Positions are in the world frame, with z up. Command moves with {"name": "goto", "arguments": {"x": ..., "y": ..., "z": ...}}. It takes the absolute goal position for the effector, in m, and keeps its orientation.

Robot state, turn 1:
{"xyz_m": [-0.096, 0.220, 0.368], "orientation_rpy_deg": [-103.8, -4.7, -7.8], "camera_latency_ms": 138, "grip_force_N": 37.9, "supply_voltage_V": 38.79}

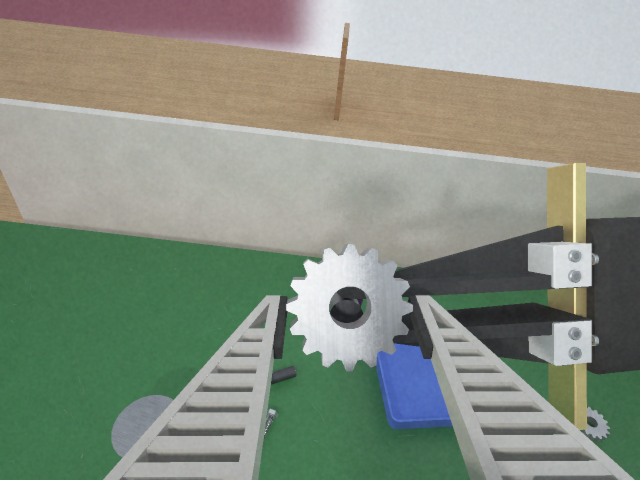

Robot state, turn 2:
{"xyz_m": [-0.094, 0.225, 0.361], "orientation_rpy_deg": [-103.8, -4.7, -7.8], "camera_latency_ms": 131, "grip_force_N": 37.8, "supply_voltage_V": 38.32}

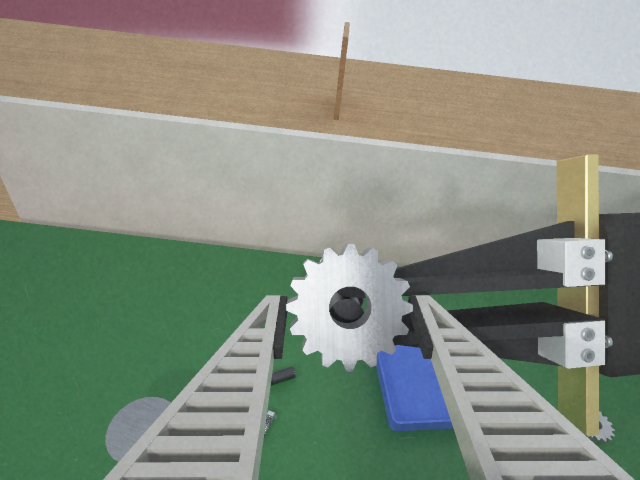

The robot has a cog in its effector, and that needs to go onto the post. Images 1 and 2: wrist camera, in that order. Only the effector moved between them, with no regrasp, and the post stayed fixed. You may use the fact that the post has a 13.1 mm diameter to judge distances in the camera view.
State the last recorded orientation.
[-103.8, -4.7, -7.8]
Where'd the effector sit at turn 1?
[-0.096, 0.220, 0.368]
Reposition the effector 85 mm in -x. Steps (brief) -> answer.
Now at [-0.094, 0.225, 0.361]
Move by [-0.085, 0.000, 0.000]
x: -0.094 - 0.085 = -0.179
y: 0.225 + 0.000 = 0.225
z: 0.361 + 0.000 = 0.361
Answer: {"name": "goto", "arguments": {"x": -0.179, "y": 0.225, "z": 0.361}}
